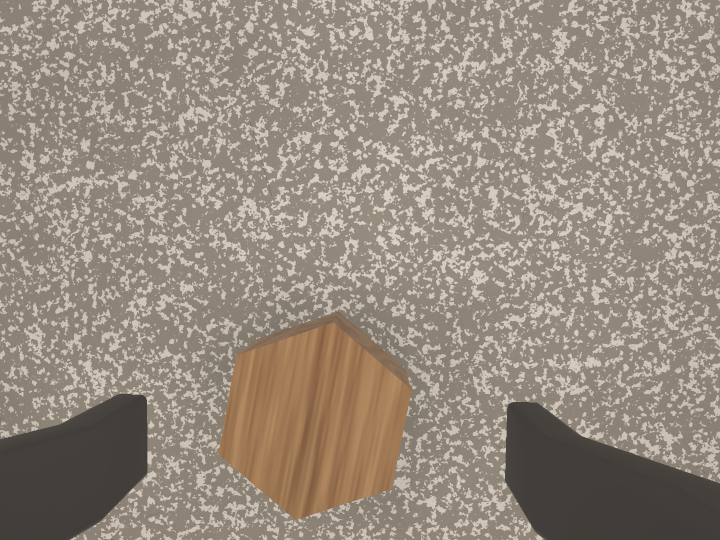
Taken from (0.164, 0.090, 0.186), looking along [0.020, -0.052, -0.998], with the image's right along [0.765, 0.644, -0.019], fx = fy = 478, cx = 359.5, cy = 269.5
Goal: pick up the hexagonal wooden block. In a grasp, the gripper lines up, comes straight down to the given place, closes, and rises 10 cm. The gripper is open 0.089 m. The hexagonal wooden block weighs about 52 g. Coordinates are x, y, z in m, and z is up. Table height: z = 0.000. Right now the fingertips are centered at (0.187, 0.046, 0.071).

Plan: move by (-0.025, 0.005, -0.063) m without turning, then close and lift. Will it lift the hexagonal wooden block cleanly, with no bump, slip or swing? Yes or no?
No

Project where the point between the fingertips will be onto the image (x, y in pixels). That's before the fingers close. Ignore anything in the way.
(297, 320)

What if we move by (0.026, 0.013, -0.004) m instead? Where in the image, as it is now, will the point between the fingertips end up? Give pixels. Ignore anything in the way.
(437, 460)

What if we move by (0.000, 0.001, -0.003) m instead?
(330, 431)

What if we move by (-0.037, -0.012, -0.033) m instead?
(219, 351)

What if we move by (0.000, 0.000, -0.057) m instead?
(339, 377)

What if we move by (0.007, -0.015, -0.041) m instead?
(325, 436)

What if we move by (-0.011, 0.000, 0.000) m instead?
(292, 413)

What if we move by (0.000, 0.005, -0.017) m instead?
(342, 402)

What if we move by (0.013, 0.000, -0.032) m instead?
(366, 424)
